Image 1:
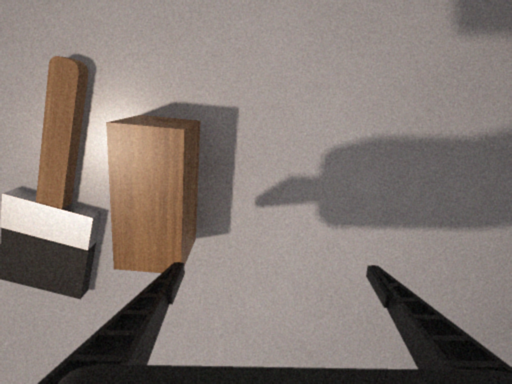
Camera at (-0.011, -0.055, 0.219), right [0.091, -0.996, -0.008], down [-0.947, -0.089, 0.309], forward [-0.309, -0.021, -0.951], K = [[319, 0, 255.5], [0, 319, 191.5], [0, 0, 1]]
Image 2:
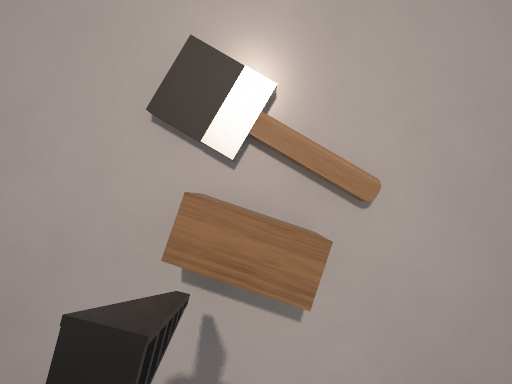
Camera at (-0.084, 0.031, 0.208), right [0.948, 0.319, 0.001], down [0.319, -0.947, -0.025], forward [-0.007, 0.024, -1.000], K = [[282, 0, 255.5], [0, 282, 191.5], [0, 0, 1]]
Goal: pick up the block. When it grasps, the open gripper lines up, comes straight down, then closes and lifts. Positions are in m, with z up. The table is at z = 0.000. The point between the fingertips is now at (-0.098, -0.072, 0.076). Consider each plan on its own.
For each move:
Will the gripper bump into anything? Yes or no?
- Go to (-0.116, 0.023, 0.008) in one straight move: Yes
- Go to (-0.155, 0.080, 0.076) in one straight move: No
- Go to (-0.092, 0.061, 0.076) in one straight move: No
